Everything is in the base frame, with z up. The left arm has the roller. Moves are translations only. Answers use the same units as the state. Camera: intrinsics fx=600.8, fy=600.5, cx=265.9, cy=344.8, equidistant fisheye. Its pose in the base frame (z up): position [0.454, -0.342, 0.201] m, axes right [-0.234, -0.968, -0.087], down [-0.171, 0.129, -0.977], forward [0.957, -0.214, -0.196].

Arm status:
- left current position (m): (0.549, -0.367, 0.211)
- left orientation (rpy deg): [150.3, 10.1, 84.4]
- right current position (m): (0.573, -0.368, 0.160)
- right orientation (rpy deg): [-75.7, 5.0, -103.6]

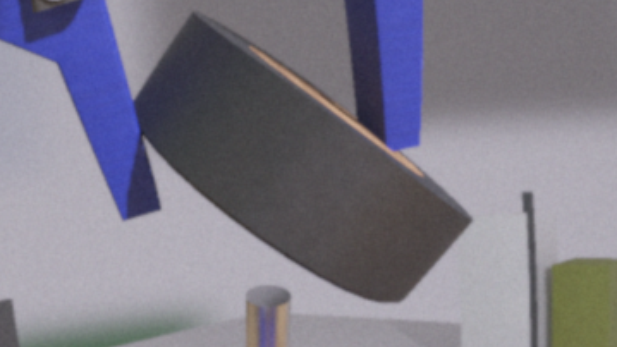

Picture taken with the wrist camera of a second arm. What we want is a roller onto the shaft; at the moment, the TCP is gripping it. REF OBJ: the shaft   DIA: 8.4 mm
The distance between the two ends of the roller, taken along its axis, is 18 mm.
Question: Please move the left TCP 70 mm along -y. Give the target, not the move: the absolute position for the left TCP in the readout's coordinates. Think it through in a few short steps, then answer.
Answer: Now at (0.549, -0.367, 0.211)
Move by (0.000, -0.070, 0.000)
x: 0.549 + 0.000 = 0.549
y: -0.367 - 0.070 = -0.437
z: 0.211 + 0.000 = 0.211
=> (0.549, -0.437, 0.211)

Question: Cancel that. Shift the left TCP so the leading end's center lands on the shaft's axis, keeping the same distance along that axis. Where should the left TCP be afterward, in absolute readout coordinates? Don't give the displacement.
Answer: (0.548, -0.366, 0.211)
